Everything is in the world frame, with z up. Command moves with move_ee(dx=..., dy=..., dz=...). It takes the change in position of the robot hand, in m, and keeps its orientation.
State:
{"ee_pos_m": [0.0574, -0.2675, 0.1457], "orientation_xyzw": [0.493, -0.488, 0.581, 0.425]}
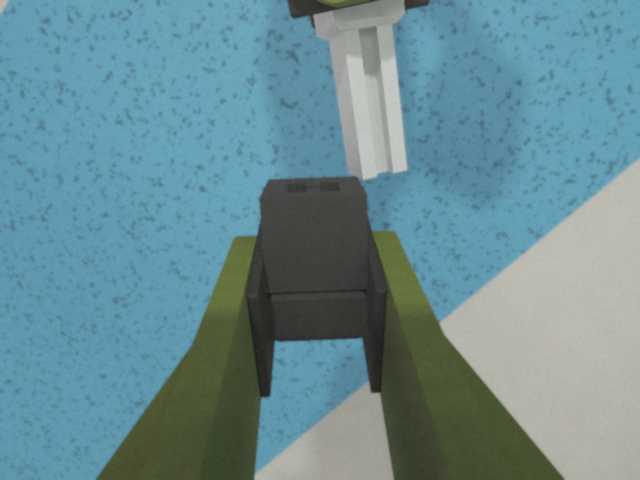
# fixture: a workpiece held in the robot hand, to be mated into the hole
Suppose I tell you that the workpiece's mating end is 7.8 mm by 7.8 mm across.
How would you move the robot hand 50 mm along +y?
move_ee(dx=0.0000, dy=0.0500, dz=0.0000)
